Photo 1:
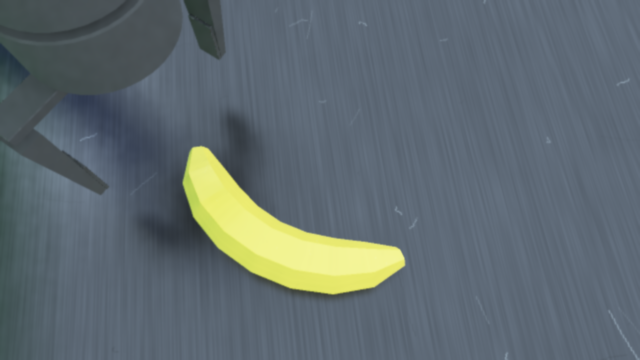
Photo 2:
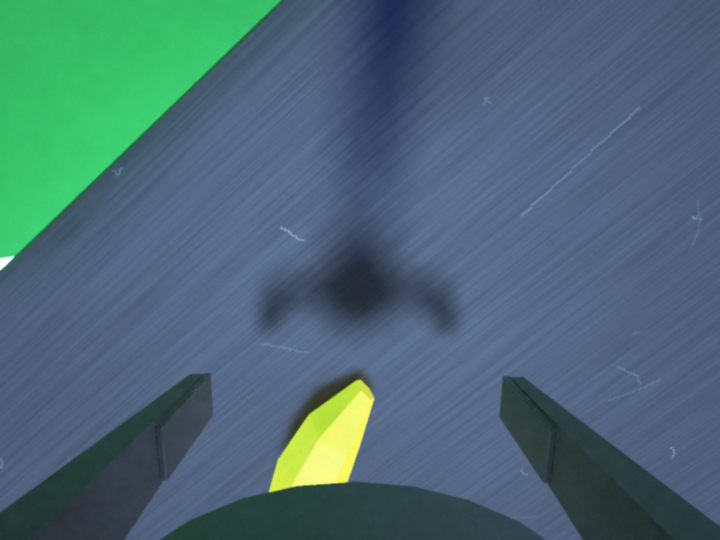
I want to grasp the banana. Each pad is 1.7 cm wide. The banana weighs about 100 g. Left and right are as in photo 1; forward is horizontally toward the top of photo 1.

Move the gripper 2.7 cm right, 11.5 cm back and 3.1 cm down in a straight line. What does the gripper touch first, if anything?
The banana
